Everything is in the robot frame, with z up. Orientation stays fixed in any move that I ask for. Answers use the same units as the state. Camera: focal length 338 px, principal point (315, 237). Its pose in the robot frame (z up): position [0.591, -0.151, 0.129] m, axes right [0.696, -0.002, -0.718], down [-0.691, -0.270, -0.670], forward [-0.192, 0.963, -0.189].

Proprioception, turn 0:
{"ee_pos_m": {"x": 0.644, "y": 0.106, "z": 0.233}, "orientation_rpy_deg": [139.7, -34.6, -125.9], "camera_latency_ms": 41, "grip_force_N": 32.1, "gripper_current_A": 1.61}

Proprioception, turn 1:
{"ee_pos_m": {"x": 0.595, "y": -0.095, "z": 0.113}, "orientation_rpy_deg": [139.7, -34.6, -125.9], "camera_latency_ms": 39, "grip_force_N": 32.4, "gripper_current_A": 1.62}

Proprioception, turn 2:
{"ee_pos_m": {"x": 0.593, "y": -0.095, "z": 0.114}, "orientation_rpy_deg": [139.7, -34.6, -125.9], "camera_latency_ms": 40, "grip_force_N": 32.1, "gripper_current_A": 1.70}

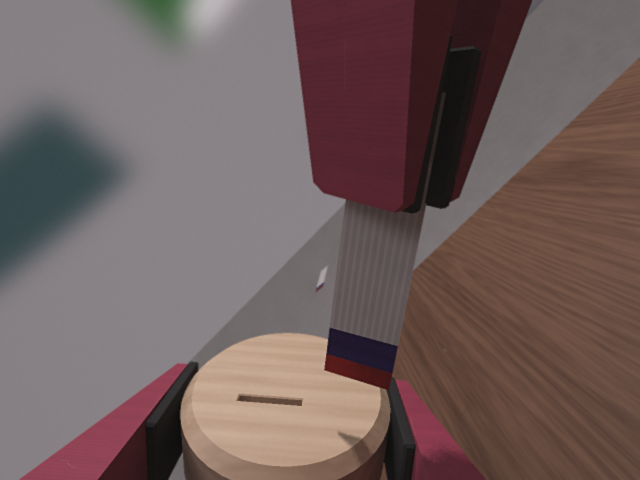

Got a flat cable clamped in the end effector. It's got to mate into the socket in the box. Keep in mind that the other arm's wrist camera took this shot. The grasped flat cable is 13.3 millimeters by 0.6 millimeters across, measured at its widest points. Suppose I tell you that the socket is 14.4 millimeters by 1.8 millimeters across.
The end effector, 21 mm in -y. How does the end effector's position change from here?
{"x": 0.000, "y": -0.021, "z": 0.000}
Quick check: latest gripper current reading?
1.70 A
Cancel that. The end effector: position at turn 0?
{"x": 0.644, "y": 0.106, "z": 0.233}
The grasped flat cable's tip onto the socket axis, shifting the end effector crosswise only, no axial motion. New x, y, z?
{"x": 0.581, "y": -0.089, "z": 0.127}
